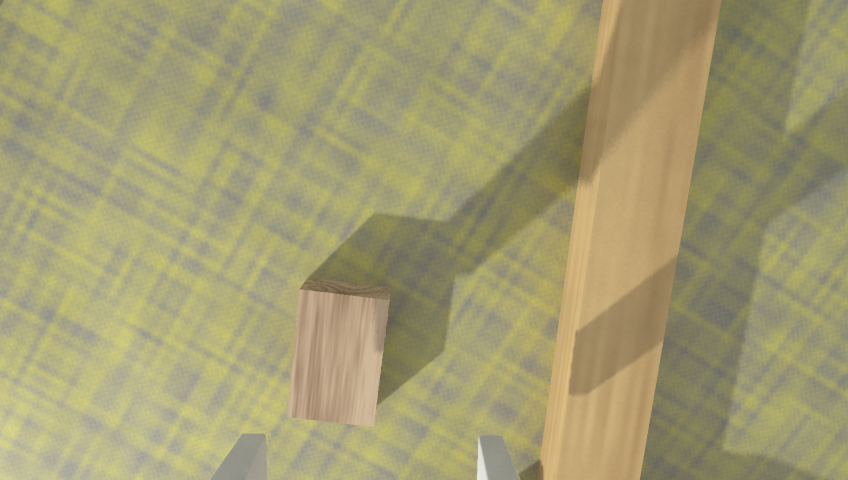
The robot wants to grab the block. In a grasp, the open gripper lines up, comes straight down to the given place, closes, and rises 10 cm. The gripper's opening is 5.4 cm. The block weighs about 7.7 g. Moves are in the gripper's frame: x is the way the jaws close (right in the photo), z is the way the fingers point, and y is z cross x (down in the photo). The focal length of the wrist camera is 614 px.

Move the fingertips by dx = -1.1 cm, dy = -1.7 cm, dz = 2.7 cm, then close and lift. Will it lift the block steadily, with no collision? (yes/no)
yes

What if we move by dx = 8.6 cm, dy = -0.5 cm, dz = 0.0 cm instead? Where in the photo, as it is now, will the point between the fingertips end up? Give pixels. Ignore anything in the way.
(707, 446)

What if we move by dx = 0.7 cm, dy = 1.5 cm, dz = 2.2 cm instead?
(400, 468)

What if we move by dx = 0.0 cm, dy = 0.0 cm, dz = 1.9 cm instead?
(377, 427)
